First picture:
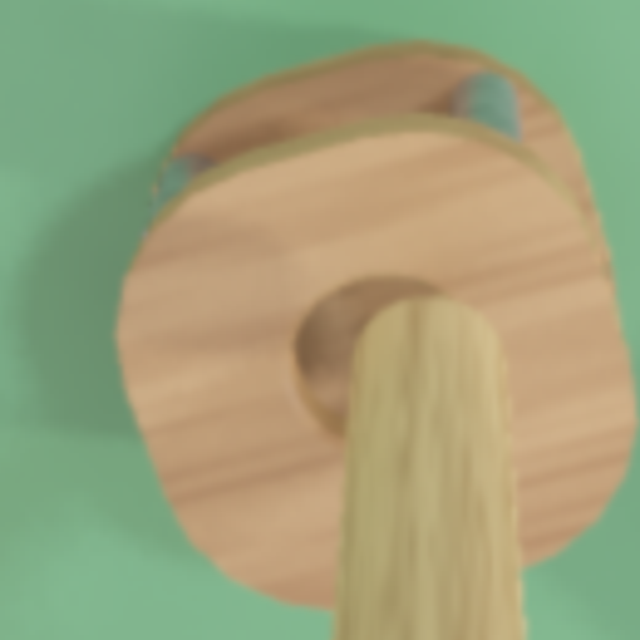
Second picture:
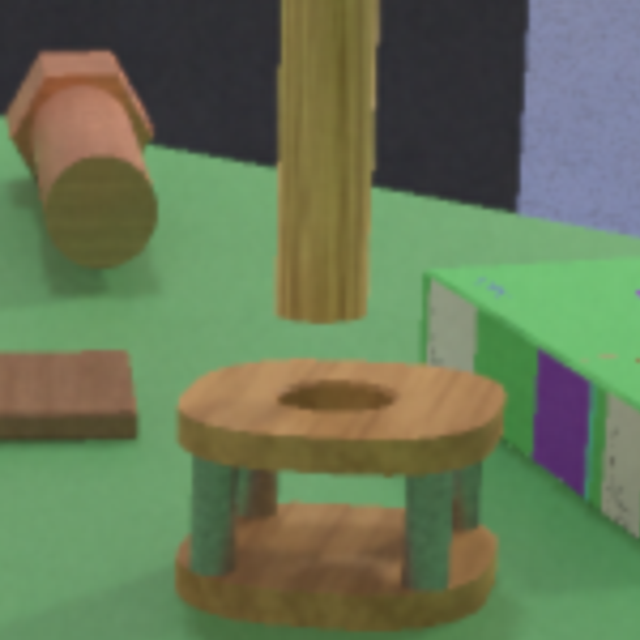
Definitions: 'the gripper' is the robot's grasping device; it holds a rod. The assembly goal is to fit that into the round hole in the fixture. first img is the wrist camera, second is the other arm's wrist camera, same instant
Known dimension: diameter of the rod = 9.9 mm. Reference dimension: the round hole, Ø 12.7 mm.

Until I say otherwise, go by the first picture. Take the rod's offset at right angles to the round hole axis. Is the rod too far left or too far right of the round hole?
right

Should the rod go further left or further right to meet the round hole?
left

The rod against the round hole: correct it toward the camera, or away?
away

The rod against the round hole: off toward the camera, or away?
toward the camera

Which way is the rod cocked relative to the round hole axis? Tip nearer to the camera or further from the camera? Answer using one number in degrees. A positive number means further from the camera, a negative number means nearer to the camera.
0

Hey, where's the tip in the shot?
(429, 368)

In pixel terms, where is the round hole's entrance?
(383, 367)

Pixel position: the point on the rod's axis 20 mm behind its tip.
(428, 519)

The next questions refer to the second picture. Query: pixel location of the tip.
(321, 313)

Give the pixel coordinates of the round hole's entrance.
(336, 395)

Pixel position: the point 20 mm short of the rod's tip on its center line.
(326, 125)

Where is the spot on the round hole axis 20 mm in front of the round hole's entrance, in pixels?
(341, 209)

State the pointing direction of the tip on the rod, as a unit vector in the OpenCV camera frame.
[0.02, 0.92, 0.38]

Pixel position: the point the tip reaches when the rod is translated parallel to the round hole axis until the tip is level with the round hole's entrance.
(319, 385)

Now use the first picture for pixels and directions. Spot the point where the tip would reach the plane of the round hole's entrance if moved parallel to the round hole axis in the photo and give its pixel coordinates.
(429, 317)
